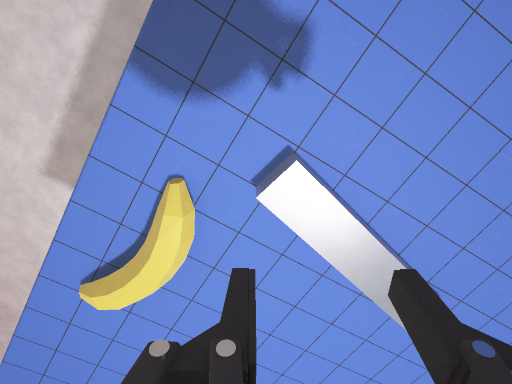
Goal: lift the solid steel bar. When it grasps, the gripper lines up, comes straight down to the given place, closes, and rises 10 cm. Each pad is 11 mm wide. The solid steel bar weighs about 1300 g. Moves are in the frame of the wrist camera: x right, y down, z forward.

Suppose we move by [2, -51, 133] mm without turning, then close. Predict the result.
It slips out as the fingers close.

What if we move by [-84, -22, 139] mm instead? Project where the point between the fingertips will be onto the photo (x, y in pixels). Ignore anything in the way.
[175, 202]
